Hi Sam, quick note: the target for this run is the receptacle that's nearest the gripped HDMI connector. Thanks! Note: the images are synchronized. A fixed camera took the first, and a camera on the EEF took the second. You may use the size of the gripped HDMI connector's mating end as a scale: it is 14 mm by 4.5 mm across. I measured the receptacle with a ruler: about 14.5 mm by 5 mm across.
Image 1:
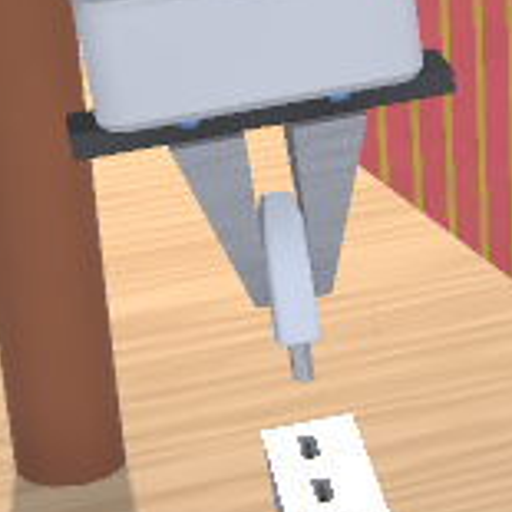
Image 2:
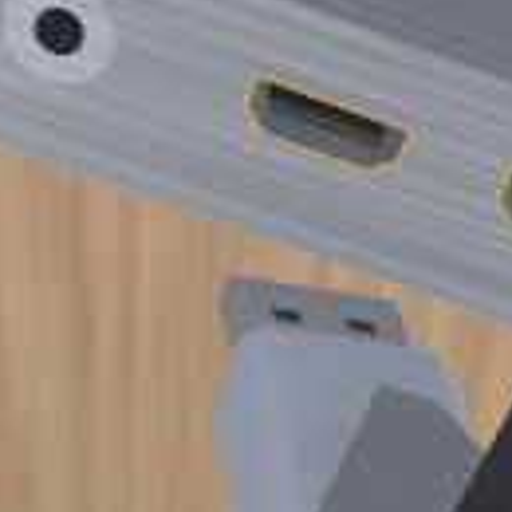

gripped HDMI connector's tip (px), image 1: [304, 379]
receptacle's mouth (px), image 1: [323, 490]
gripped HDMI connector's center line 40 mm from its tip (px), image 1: [278, 210]
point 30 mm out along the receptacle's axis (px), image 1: [304, 379]
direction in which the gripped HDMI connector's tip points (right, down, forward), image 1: [0.14, 0.95, 0.27]
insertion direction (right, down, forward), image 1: [0.12, 0.83, 0.54]
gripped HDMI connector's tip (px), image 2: [303, 307]
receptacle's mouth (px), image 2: [324, 128]
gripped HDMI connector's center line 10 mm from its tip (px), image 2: [329, 394]
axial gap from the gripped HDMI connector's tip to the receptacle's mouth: 30.0 mm
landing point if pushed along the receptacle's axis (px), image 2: [326, 128]
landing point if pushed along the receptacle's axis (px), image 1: [322, 490]

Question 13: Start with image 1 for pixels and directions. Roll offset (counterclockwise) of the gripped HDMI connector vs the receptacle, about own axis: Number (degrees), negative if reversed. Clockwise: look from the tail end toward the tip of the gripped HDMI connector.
0

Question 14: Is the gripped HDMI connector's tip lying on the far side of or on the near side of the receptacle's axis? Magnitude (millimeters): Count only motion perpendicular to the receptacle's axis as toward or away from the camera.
far side, 0.1 mm

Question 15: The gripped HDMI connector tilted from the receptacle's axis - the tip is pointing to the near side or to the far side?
near side
